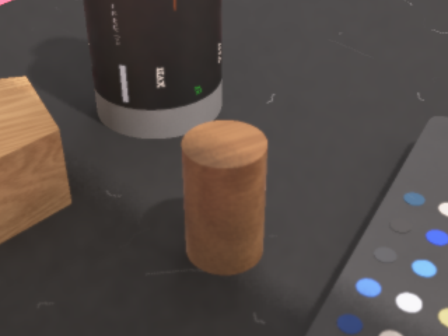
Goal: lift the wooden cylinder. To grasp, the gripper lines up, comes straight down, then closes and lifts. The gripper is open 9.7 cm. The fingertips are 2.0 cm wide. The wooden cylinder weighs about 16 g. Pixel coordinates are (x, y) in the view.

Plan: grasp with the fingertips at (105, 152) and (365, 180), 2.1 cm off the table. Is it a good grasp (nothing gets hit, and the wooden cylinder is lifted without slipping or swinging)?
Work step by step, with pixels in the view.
Way in: clear.
The fingers overlap it by 2.5 cm from their tips.
They only catch its edge, so the first finger pushes it aside.
Answer: No
